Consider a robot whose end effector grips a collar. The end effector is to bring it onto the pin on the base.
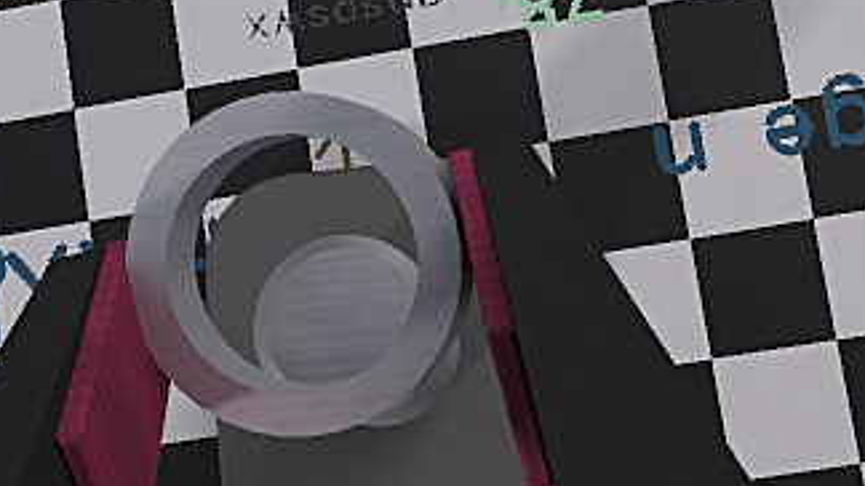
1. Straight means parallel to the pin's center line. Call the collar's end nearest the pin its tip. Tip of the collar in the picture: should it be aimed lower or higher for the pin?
lower

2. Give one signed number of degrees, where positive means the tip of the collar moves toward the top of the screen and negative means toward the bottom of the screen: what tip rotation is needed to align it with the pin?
-8

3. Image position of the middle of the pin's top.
(344, 327)

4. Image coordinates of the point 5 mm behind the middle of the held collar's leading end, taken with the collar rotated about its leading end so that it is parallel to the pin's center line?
(305, 255)

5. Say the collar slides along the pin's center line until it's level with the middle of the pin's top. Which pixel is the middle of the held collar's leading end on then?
(331, 274)

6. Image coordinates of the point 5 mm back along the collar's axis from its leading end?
(300, 262)

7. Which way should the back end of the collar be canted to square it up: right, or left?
It should be canted right.

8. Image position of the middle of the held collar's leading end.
(312, 260)

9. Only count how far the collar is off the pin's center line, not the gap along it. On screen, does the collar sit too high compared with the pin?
Yes

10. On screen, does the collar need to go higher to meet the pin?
No

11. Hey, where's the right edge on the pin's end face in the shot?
(422, 326)

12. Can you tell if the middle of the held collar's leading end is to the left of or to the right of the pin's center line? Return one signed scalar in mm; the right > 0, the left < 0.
-1

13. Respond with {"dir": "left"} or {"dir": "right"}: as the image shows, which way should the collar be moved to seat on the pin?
{"dir": "right"}

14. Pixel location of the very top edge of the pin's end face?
(344, 248)

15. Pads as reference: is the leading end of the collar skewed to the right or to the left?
Right

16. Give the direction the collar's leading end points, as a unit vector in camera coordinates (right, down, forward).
[0.24, -0.04, 0.97]
